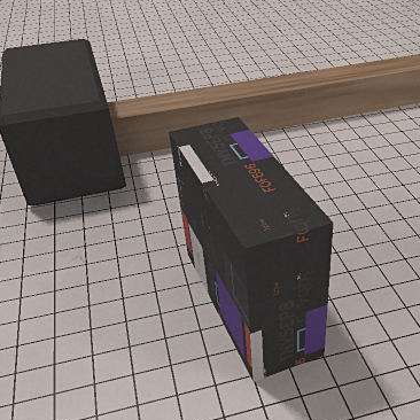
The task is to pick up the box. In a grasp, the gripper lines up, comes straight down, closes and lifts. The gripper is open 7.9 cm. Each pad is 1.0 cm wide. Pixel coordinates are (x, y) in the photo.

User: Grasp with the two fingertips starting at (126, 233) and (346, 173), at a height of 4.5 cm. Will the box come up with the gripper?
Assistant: Yes
